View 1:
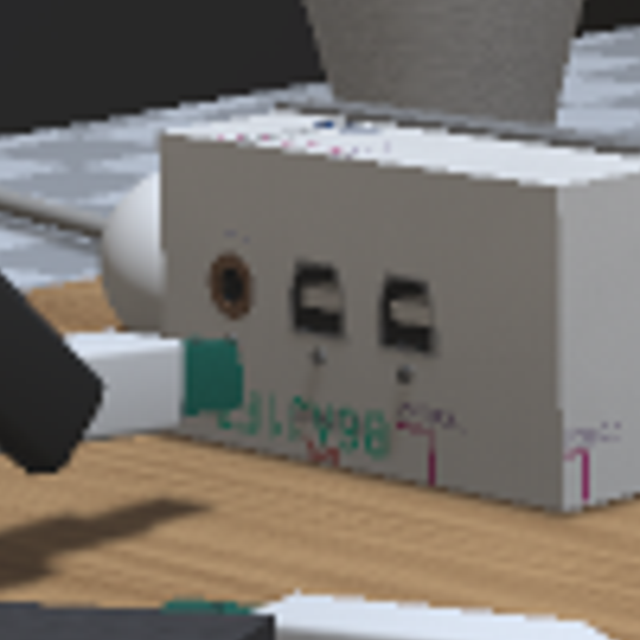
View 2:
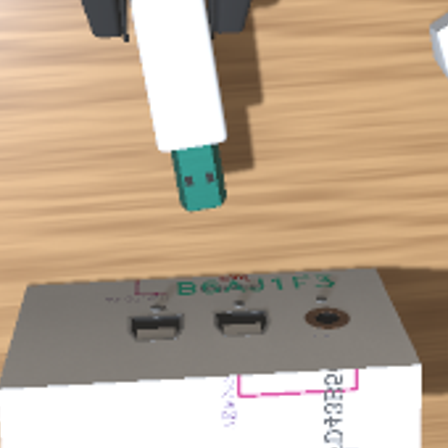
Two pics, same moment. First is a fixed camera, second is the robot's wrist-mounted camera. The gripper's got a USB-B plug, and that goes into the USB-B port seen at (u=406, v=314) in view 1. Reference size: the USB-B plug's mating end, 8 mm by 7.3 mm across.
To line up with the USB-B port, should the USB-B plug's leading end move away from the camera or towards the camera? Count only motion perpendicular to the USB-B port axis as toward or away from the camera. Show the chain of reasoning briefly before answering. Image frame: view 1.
View 1: leading end at (216, 372), USB-B port at (406, 314)
View 2: leading end at (203, 200), USB-B port at (156, 327)
Let g be the gap along the axis, d the offset away from view 1's camera, and s the offset downward in view 1
s ≈ 2.1 mm
In view 1 it looks 21.8 mm out along the axis: 0.74 g + 0.68 d = 21.8
In view 2 it looks 9.0 mm across the axis (right is positive): 0.97 d - 0.23 s = 9.0
Solving: g = 20.5 mm, d = 9.8 mm
=> towards

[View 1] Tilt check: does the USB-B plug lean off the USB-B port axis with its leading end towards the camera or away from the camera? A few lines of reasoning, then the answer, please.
Leading end at (216, 372)
10 mm back along its center line: (157, 379)
If it were straight, that would be at (148, 385)
The difference has a component of 8.9 px towards the camera
At about 5.85 px/mm, that's 8.9 / 5.85 = 1.5 mm
Its back end leans asin(1.5 / 10) = 9° that way, so its leading end points away from the camera
=> away

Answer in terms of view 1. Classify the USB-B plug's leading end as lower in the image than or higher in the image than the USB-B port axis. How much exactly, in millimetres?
lower, 2.1 mm
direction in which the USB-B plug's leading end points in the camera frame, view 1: [0.66, -0.09, 0.74]
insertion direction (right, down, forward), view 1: [0.76, -0.16, 0.63]
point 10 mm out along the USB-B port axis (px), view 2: (153, 272)
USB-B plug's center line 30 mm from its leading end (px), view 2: (174, 33)
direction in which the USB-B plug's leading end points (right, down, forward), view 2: [0.15, 0.94, 0.31]
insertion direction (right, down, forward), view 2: [0.02, 0.98, 0.22]
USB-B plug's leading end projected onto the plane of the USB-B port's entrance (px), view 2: (207, 312)
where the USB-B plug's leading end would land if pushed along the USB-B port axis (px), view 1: (353, 344)

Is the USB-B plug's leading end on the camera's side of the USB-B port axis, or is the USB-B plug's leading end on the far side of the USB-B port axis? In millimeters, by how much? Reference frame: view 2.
far side, 4.5 mm

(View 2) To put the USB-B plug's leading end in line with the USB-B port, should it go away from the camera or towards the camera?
towards
